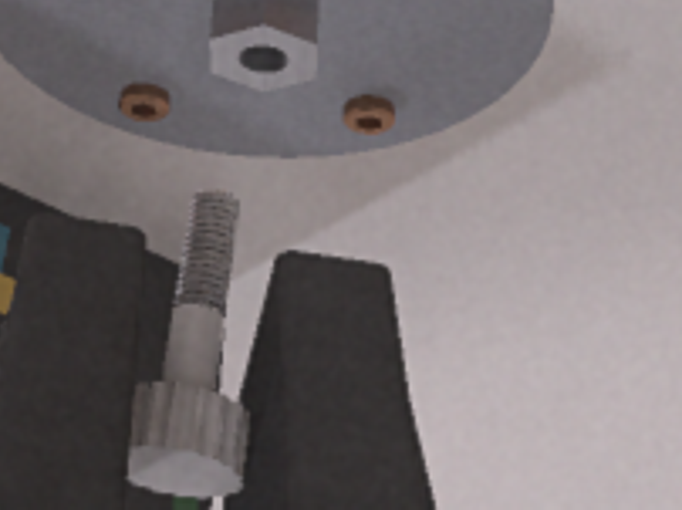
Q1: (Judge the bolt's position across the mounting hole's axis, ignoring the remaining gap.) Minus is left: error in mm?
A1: -3.0 mm
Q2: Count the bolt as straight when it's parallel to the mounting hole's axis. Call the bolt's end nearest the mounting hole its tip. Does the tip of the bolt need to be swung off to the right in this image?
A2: No.
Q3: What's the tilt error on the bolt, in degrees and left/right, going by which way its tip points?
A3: 4° right
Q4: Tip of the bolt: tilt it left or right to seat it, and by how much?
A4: Left by 4°
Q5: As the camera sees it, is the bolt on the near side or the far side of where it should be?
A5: the far side
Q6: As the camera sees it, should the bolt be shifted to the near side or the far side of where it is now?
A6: the near side
